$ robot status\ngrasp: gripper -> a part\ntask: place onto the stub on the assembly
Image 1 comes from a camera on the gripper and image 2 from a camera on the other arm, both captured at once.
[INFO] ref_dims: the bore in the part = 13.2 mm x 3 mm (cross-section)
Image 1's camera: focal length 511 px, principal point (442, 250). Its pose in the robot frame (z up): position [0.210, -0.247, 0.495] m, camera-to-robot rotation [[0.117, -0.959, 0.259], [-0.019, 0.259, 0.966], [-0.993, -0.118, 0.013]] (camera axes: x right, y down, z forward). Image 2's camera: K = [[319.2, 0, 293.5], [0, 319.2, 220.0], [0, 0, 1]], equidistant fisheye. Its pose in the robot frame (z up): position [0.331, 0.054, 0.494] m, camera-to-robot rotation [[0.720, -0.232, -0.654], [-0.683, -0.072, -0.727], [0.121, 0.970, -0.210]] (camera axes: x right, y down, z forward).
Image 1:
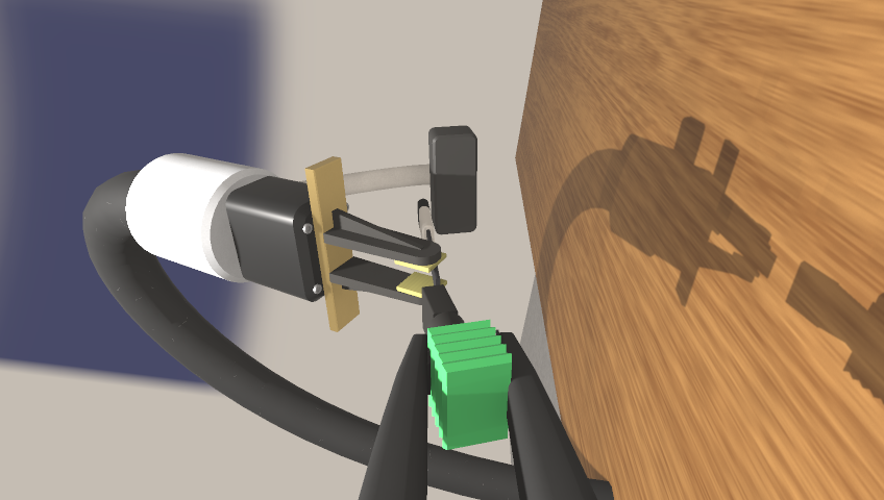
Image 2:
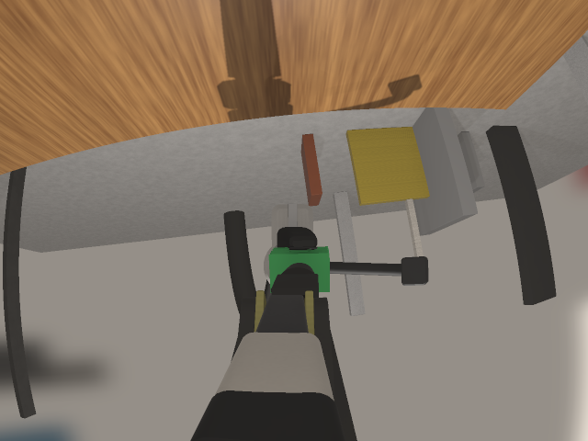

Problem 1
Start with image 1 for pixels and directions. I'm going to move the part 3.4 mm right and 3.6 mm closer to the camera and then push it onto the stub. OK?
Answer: No. That move goes the wrong way. Swing the part's rear end 8.0 degrees left and 2.7 degrees farther from the camera, pivoting on its leading end. Shift the part 3.4 mm right and 3.6 mm farther from the camera. Then slide it straight on.
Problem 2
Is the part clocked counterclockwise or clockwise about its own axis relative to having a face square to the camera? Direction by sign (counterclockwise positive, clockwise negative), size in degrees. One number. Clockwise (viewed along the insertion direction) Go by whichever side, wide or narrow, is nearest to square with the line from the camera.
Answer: -20.1
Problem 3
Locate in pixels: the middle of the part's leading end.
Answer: (433, 306)
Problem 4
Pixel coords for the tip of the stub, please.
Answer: (438, 289)
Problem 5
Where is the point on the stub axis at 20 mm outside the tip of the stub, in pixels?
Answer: (443, 316)
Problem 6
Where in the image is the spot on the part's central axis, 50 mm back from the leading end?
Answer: (468, 384)
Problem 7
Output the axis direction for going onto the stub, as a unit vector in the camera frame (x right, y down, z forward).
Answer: [-0.11, -0.47, 0.88]
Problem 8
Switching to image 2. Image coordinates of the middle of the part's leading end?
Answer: (295, 298)
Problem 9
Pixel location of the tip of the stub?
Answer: (286, 297)
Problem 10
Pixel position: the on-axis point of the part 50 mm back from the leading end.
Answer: (300, 268)
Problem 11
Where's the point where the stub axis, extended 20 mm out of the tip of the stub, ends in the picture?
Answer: (287, 287)
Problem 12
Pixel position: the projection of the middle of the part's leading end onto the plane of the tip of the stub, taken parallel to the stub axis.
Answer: (295, 308)
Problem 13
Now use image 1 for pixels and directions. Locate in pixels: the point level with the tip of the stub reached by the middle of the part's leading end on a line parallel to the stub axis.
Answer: (429, 284)
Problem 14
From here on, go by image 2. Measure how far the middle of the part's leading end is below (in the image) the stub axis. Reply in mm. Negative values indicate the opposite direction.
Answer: 3.9
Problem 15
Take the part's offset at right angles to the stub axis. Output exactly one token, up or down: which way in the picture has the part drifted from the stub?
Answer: down
